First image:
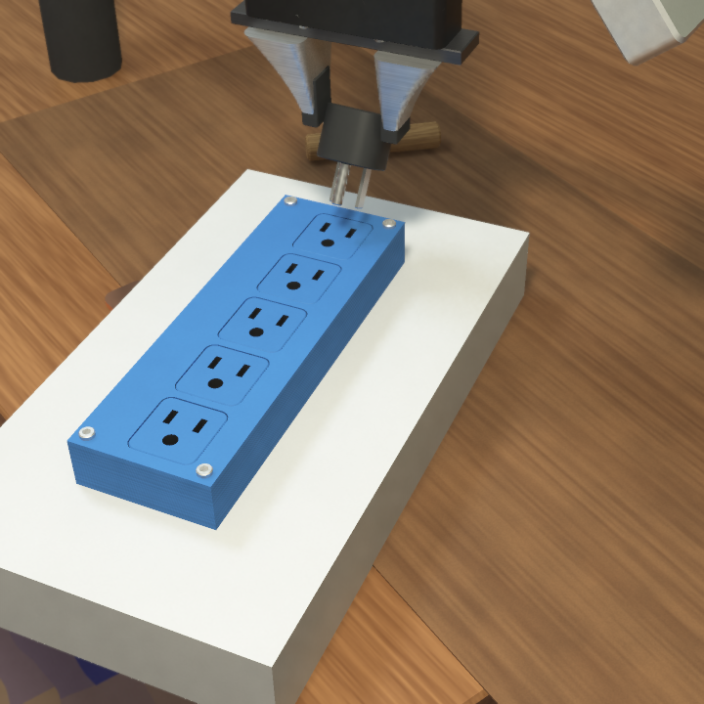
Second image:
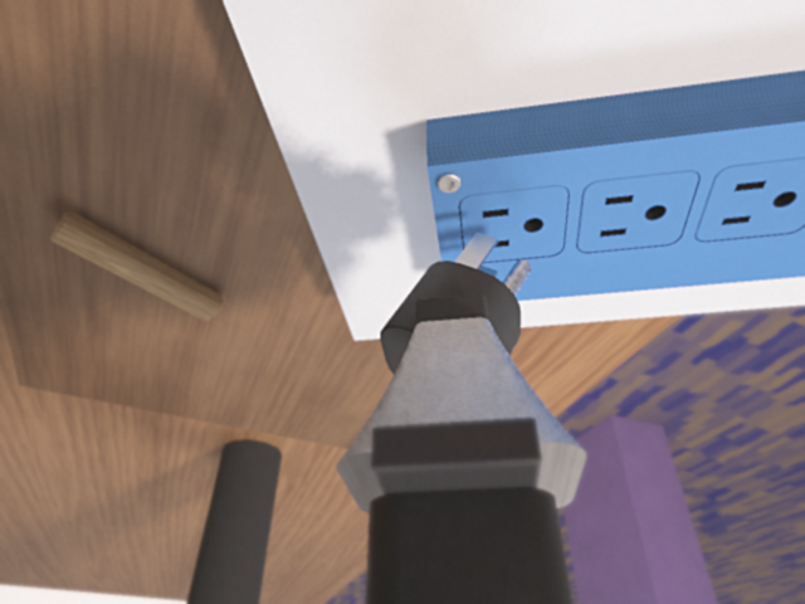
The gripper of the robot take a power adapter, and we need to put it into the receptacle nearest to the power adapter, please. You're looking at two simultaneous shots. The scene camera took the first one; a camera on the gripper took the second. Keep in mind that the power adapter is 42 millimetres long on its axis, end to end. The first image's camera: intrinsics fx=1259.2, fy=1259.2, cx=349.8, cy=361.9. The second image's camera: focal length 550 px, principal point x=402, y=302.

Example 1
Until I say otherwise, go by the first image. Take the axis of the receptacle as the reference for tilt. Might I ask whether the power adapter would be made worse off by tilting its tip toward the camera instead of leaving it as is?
Yes
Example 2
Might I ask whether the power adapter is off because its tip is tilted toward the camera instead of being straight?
Yes
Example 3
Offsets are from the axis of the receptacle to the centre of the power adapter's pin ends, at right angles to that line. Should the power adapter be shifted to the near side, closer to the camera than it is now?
Yes
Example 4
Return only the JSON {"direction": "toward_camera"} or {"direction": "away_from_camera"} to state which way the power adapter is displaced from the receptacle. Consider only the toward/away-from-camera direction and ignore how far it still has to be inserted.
{"direction": "away_from_camera"}
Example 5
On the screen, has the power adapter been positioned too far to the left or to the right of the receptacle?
It has been positioned too far to the right.
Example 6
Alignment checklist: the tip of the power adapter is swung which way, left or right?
left
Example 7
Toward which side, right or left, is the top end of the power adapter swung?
right
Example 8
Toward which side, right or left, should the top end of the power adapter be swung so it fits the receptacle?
left
